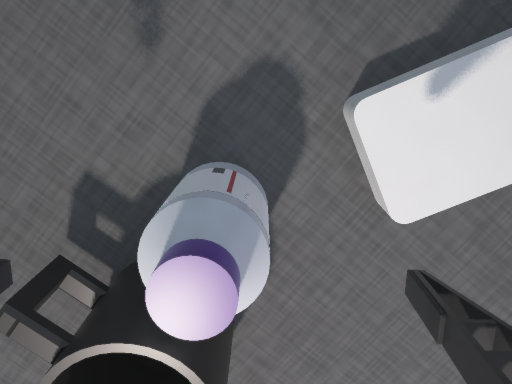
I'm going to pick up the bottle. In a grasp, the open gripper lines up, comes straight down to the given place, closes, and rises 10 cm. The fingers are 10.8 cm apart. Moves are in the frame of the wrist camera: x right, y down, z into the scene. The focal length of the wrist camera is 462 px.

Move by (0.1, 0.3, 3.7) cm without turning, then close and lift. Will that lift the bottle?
Yes.

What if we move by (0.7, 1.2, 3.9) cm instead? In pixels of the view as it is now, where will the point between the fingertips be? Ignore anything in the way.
(239, 288)

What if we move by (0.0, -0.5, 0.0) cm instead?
(208, 260)

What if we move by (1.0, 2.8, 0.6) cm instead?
(243, 368)

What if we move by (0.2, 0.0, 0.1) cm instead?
(216, 275)

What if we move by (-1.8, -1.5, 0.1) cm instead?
(144, 221)

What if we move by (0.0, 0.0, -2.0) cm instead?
(199, 292)

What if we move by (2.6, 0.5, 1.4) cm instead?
(298, 284)
